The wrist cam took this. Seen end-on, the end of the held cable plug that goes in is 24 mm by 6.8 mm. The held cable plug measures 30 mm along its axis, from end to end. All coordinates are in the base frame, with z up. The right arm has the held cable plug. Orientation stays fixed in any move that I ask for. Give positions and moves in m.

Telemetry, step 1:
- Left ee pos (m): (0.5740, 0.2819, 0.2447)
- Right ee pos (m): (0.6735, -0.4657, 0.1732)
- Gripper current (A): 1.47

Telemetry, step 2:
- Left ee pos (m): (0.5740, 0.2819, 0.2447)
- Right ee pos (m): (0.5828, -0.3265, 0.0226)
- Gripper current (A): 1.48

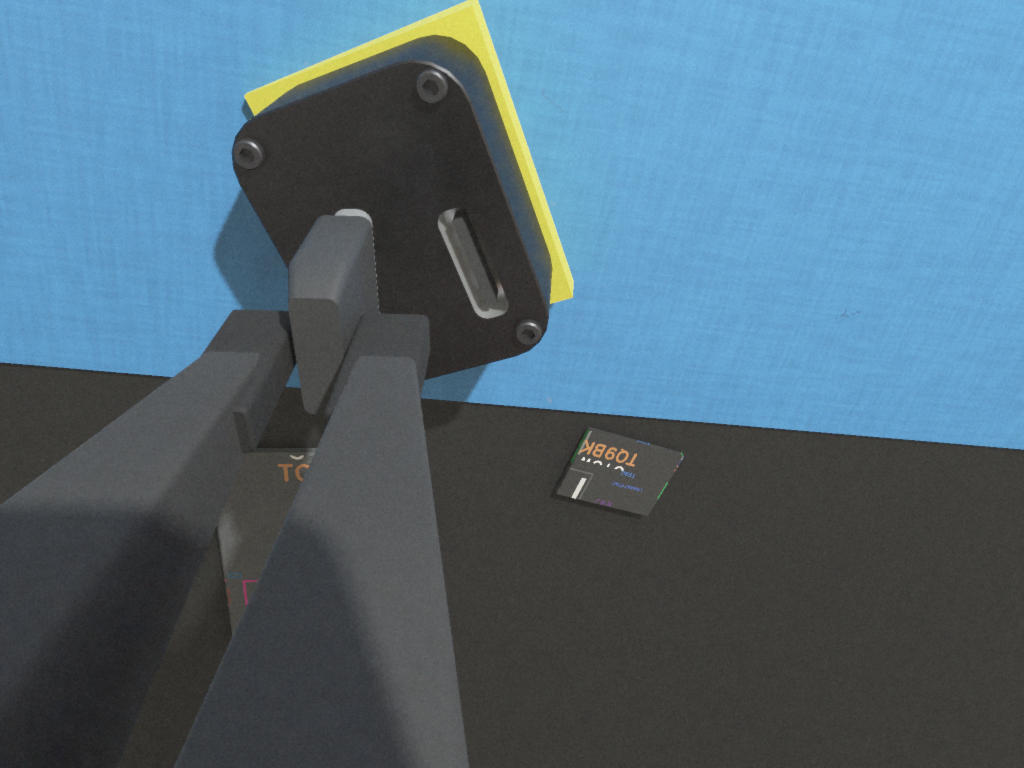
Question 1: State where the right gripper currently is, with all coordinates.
(0.5828, -0.3265, 0.0226)
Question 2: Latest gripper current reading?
1.48 A
